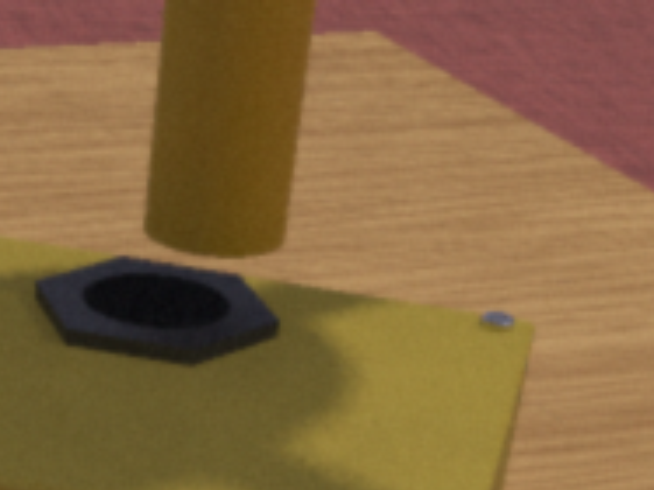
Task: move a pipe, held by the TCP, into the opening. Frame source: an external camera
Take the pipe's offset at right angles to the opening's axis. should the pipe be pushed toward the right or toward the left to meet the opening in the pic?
toward the left
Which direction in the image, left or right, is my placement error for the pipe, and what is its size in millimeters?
Right, 7.4 mm
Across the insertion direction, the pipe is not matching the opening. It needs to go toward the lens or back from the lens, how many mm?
Toward the lens, 7.5 mm.
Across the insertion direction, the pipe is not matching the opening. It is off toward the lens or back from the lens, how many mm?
Back from the lens, 7.5 mm.
